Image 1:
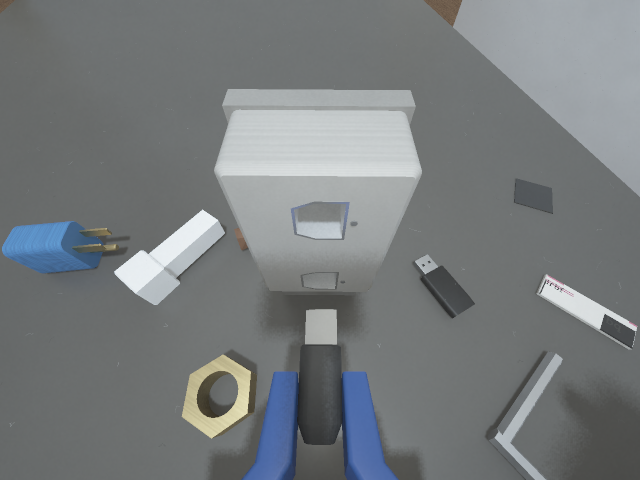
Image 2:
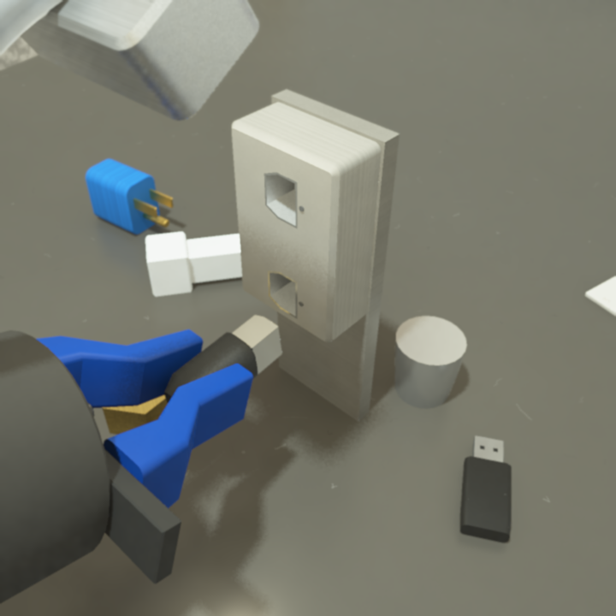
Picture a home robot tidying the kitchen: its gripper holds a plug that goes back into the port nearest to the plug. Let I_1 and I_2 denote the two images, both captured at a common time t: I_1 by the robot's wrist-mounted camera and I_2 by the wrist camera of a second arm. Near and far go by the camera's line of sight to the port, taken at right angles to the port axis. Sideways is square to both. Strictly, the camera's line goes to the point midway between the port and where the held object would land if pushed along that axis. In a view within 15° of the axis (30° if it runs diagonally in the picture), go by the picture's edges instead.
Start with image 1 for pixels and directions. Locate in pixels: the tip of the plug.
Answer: (321, 312)
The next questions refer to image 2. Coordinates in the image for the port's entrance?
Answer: (282, 292)
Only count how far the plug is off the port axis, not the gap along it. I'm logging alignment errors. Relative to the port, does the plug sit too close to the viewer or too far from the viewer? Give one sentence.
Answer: It sits too far from the viewer.
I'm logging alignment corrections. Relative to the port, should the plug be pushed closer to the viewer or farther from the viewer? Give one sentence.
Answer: It should be pushed closer to the viewer.
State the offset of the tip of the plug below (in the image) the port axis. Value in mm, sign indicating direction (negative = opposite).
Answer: 9.1
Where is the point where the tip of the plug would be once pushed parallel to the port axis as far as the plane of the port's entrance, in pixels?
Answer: (284, 320)
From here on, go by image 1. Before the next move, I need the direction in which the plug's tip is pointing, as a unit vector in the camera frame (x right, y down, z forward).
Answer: [0.02, -0.90, 0.44]
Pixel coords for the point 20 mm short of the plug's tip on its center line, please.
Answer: (320, 364)
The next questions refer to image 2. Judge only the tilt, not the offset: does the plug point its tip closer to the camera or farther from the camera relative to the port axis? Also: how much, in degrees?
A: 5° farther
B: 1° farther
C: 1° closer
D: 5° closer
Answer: D
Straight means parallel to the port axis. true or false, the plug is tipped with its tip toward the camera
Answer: true
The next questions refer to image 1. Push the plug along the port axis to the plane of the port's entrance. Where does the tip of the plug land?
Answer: (321, 293)
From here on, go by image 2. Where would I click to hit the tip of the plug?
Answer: (268, 332)
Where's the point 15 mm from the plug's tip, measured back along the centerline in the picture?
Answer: (239, 356)
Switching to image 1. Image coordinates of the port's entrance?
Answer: (319, 281)
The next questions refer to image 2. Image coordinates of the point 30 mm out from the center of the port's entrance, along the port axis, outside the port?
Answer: (221, 334)
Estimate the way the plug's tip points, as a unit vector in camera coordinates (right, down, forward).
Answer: [0.68, -0.55, 0.49]
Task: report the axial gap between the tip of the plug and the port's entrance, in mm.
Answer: 8.6
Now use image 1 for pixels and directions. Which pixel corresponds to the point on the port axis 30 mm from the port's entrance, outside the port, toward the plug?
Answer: (318, 362)
